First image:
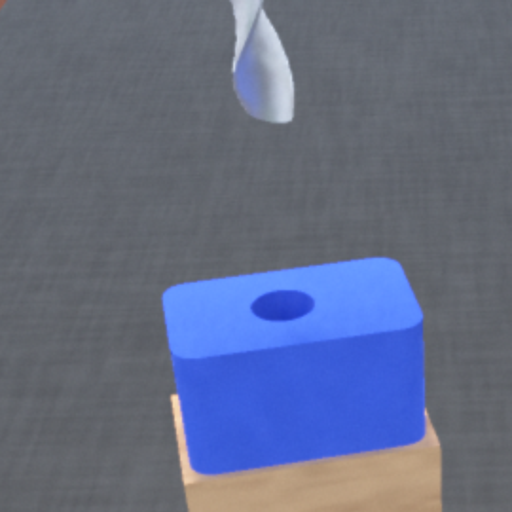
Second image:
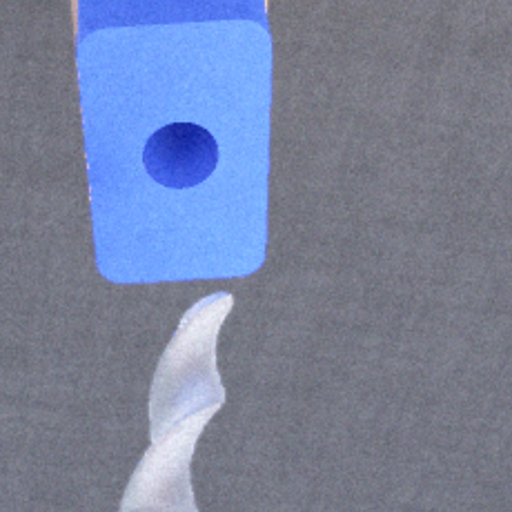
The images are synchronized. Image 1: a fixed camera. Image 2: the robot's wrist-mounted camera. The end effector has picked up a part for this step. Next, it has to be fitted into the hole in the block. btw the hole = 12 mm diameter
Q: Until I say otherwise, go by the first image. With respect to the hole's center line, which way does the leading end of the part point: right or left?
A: right

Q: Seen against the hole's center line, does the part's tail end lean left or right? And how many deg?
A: left, 5°

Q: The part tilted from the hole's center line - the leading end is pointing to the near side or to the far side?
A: far side

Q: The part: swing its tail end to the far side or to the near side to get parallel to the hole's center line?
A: far side

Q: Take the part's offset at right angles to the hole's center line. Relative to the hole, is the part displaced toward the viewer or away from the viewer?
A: Away from the viewer
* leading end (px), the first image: [269, 112]
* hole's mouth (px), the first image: [282, 305]
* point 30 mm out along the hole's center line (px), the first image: [266, 148]
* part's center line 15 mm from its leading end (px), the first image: [252, 30]
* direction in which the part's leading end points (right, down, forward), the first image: [0.12, 0.61, 0.78]
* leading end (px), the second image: [205, 314]
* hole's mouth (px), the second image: [180, 156]
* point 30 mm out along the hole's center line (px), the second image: [189, 283]
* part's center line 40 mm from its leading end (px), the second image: [161, 507]
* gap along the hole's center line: 35 mm
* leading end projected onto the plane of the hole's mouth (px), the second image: [193, 161]
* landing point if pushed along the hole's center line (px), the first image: [287, 299]

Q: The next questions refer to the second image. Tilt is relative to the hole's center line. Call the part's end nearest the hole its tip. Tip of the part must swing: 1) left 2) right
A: 1
